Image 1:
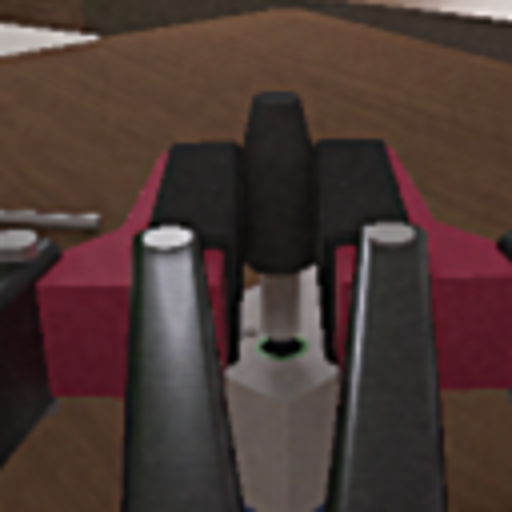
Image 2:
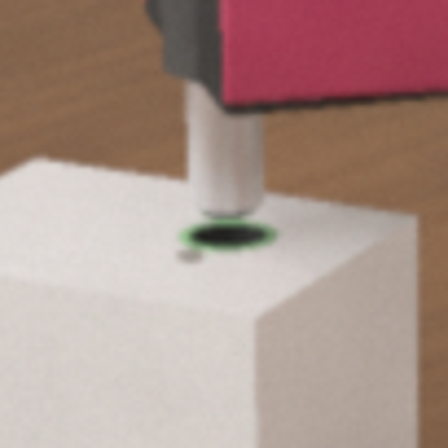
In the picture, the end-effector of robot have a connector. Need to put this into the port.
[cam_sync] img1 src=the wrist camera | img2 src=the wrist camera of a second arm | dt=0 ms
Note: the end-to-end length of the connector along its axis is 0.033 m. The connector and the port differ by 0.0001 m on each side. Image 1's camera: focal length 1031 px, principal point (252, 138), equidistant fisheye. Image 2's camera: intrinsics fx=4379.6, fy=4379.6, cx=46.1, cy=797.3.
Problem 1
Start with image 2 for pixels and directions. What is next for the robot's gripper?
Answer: It's lined up and straight, so push it straight in.
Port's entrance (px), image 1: (282, 346)
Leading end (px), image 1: (281, 334)
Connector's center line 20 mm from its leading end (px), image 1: (278, 197)
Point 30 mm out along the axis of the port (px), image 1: (277, 136)
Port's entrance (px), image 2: (227, 236)
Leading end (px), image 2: (227, 211)
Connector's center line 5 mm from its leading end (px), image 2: (226, 145)
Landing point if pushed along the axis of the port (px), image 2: (227, 236)
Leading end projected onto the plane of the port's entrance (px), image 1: (281, 346)
